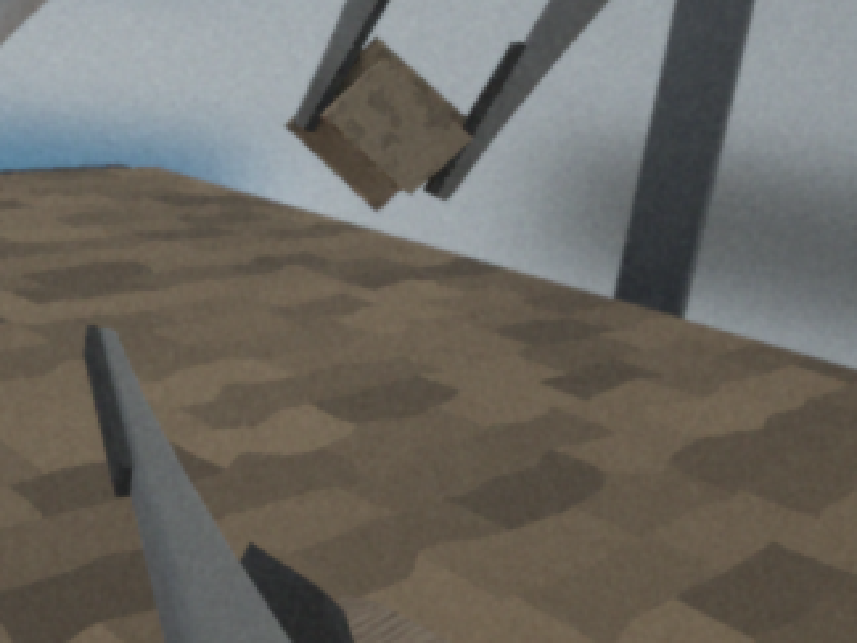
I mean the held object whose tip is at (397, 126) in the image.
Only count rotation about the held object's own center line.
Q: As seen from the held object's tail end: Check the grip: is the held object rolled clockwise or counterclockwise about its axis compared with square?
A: counterclockwise
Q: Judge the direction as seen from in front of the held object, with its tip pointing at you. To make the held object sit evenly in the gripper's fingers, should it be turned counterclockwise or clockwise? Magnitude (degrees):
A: counterclockwise, 16°
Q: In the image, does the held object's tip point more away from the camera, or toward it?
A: toward
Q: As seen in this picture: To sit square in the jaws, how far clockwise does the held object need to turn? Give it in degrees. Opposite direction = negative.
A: -16
